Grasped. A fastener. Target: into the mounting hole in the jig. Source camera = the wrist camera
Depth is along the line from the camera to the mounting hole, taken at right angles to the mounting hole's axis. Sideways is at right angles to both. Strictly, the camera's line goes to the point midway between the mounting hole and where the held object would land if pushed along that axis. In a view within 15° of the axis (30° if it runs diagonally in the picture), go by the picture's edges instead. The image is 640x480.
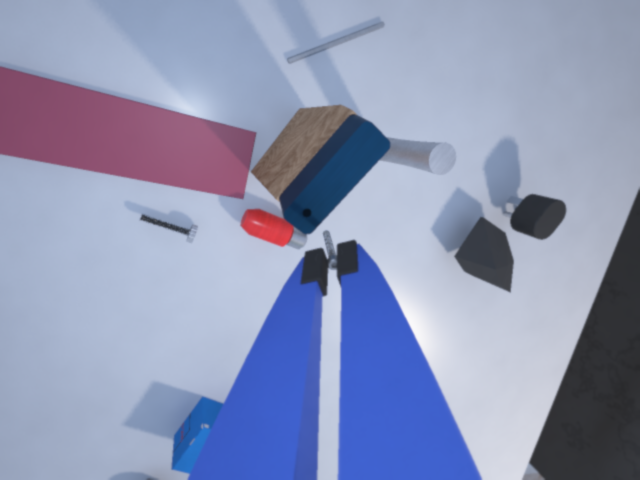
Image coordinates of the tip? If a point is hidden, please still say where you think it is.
(326, 233)
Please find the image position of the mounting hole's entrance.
(306, 212)
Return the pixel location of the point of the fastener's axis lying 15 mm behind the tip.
(331, 252)
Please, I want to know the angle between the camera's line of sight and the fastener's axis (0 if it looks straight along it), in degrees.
30
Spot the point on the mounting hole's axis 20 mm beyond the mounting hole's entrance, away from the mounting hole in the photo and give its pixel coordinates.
(316, 235)
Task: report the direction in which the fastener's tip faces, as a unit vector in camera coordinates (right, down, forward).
[-0.11, -0.50, 0.86]
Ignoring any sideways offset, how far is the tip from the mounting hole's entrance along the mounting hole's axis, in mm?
1.8 mm
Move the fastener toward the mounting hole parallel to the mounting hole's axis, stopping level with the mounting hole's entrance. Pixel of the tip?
(325, 231)
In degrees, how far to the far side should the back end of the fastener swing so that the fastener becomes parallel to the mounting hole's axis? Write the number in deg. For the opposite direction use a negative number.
-1
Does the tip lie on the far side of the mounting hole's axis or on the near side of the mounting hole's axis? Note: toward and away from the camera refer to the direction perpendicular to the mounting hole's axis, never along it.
far side
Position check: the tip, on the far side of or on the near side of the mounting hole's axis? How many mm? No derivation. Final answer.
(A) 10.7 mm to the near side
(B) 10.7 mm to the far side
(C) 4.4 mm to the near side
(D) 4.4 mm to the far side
B
